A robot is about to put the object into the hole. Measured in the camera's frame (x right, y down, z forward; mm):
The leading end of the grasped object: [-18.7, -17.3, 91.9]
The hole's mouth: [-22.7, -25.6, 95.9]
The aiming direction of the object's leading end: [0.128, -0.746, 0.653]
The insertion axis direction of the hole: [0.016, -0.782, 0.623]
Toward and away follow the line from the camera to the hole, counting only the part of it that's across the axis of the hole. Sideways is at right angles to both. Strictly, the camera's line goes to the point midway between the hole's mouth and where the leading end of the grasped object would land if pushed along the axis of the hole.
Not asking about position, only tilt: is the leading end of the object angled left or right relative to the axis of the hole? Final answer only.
Right
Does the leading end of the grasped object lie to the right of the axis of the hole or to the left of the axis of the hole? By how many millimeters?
5 mm right
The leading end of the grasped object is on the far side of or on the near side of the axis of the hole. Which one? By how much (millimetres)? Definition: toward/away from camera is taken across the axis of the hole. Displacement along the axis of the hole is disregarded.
0 mm
